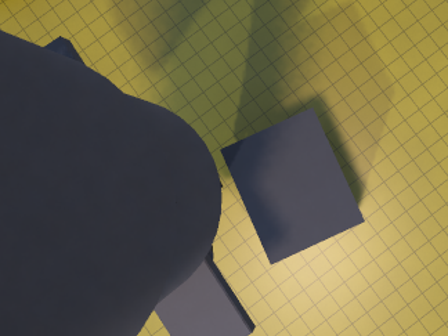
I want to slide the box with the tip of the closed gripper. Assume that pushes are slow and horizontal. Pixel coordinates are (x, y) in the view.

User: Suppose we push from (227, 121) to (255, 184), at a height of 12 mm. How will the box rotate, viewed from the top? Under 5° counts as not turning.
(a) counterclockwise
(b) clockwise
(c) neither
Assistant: a
